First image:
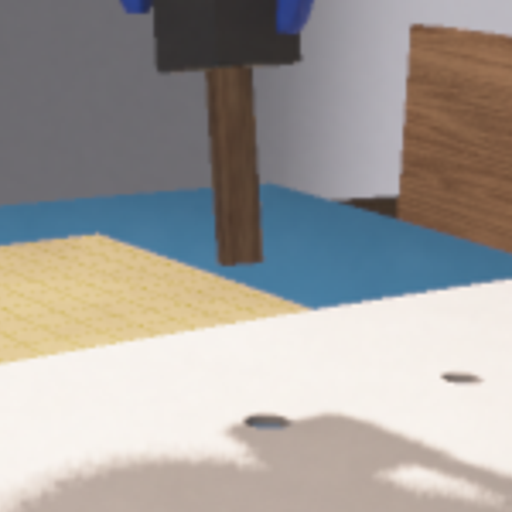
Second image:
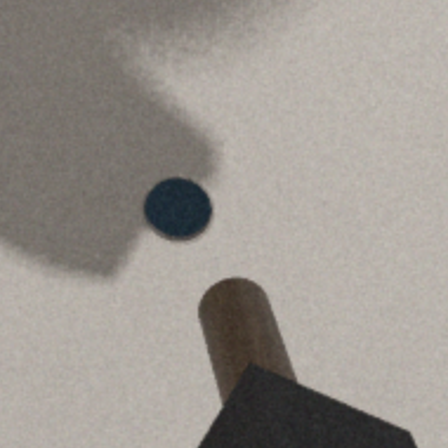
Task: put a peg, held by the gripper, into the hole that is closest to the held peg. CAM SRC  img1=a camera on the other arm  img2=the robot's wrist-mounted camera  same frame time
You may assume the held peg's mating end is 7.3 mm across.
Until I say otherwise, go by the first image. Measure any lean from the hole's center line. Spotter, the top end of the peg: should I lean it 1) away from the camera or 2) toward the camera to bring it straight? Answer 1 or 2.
2
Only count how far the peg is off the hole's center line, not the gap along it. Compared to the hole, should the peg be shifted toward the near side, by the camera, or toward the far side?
Toward the near side, 4.0 mm.
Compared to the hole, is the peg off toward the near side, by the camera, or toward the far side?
Toward the far side, 4.0 mm.
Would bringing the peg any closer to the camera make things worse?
No
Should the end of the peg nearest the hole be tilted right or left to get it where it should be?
left
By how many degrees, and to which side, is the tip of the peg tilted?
6° to the right
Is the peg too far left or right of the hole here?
left
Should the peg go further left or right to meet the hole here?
right
